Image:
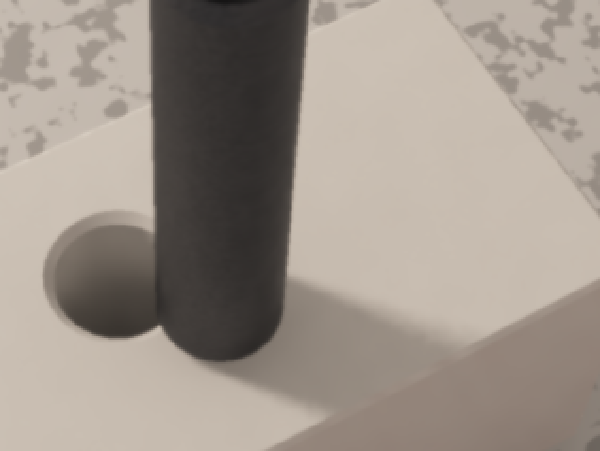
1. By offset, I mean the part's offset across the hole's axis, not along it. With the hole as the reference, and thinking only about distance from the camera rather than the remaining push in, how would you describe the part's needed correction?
Further from the camera
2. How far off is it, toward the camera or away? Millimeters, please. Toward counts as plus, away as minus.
+3 mm
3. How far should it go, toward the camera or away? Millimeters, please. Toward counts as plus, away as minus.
-3 mm
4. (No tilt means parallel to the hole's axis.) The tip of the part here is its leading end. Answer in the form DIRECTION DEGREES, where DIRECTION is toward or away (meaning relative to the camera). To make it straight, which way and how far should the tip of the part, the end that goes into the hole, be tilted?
toward 3
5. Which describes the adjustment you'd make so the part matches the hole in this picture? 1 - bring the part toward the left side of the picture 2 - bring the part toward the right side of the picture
1
